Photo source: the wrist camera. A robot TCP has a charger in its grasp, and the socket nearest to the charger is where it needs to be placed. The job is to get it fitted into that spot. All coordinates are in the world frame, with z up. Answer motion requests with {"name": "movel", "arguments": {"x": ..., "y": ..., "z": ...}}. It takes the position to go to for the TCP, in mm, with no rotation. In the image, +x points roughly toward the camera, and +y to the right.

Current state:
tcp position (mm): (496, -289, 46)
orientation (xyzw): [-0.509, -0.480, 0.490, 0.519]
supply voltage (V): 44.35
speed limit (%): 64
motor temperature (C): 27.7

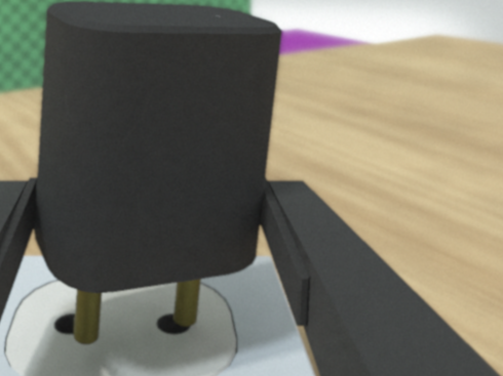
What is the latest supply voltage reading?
44.35 V

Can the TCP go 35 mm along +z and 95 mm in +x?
{"name": "movel", "arguments": {"x": 591, "y": -289, "z": 81}}
